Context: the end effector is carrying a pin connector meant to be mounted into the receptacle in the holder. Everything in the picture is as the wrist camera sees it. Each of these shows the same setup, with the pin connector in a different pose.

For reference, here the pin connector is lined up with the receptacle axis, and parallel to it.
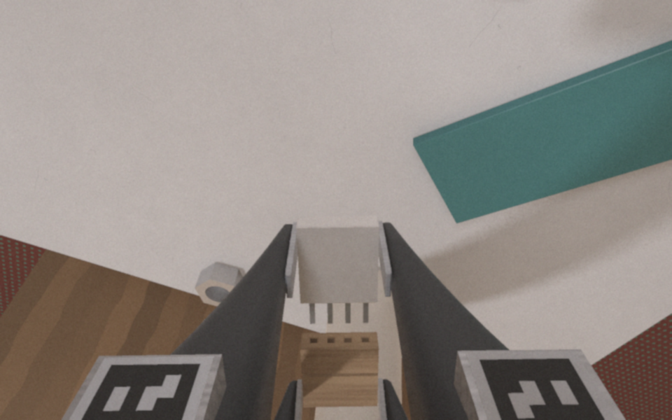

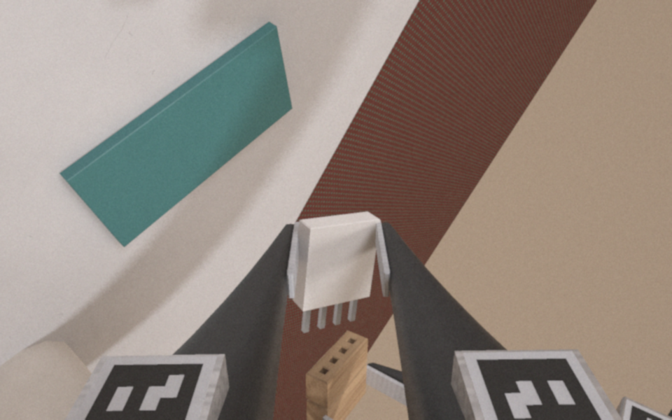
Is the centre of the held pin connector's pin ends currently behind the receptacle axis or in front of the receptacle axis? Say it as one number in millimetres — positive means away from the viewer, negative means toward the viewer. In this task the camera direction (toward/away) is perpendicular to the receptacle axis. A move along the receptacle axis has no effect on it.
-0.5
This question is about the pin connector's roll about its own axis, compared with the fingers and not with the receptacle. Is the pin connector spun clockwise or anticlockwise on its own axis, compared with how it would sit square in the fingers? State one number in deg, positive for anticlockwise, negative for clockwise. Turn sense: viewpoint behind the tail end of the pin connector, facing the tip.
31
